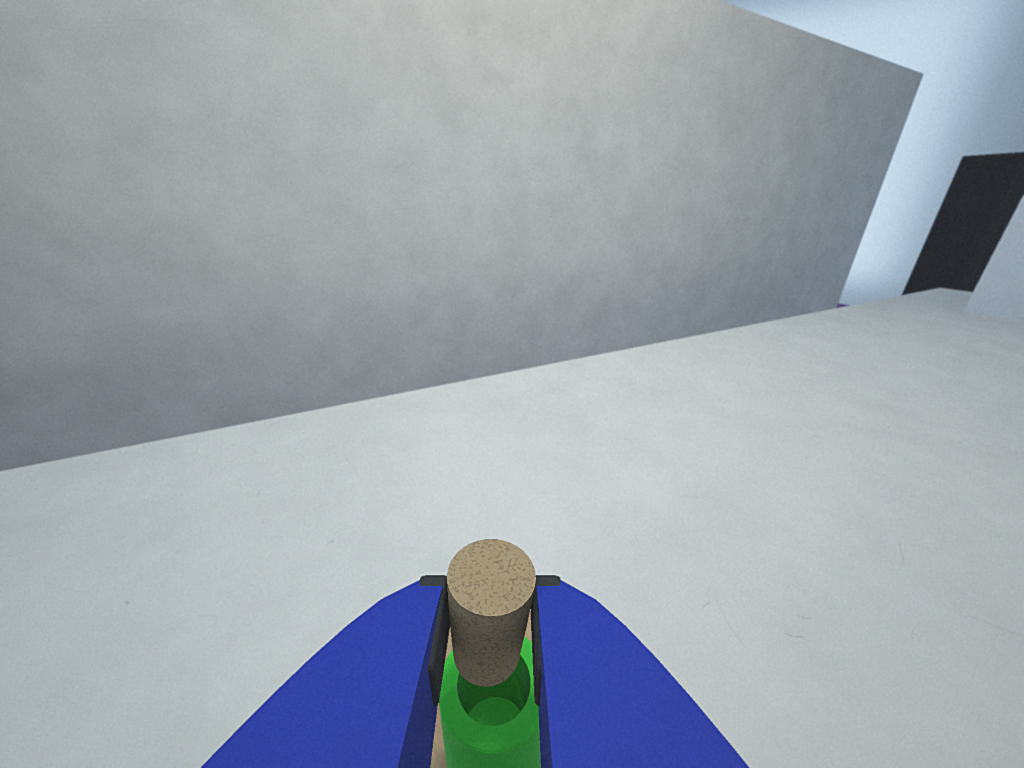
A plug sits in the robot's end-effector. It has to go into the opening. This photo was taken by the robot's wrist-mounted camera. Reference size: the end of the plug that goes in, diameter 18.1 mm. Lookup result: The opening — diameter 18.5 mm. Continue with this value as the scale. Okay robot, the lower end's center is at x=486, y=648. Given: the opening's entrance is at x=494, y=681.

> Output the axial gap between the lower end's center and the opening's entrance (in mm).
10

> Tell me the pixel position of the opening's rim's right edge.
x=530, y=678

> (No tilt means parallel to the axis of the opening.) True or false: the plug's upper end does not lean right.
false

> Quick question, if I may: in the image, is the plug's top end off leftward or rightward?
It is off 3° rightward.

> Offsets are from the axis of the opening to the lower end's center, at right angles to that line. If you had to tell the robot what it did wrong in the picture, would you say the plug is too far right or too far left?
I'd say it's too far left.

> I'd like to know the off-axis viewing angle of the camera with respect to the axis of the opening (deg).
27

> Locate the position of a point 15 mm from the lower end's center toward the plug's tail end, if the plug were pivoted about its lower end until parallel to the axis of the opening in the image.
x=485, y=608

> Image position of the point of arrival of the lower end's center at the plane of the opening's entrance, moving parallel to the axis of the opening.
x=487, y=672

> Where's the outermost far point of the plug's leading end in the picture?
x=486, y=616

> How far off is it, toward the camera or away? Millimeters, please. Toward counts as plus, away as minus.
-2 mm

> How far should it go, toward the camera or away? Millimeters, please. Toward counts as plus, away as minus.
+2 mm
